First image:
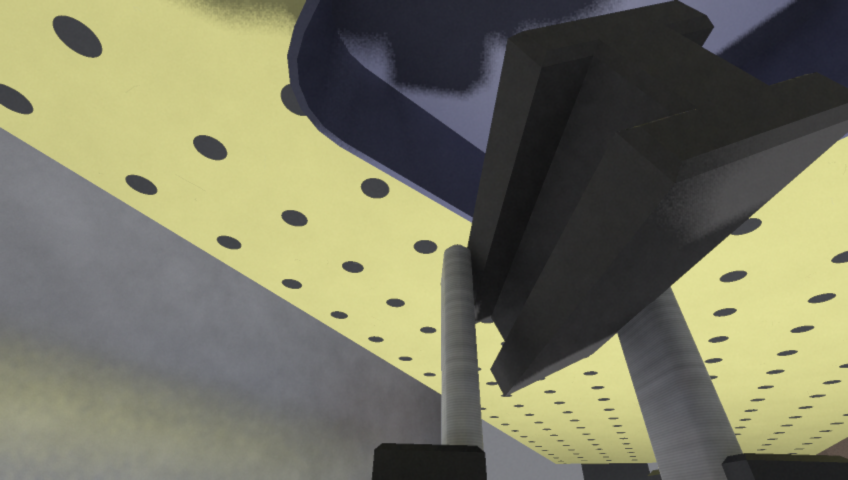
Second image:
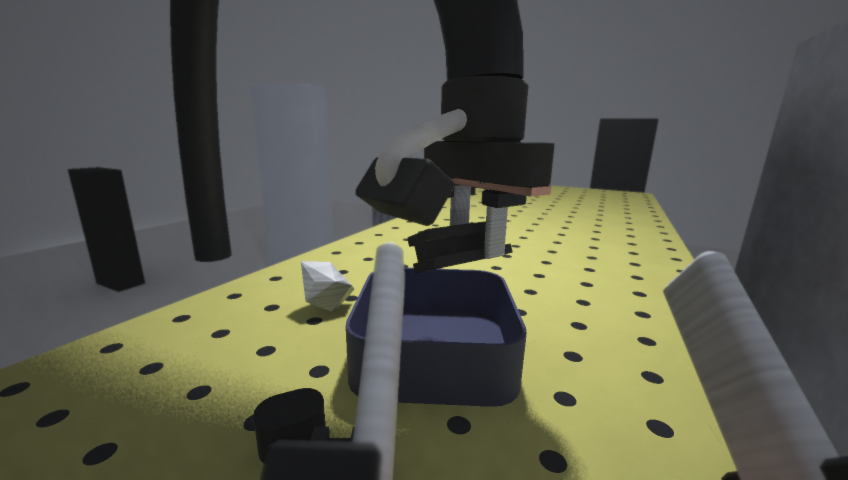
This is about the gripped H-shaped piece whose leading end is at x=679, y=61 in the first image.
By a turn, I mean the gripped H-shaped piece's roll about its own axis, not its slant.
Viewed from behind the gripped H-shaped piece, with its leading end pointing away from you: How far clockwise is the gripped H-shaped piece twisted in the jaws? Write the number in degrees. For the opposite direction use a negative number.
24.8
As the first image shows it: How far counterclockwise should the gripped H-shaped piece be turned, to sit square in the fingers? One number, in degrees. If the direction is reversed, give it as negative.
-24.8
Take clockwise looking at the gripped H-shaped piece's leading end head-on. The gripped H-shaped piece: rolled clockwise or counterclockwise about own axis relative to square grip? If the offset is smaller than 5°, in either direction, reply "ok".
Counterclockwise
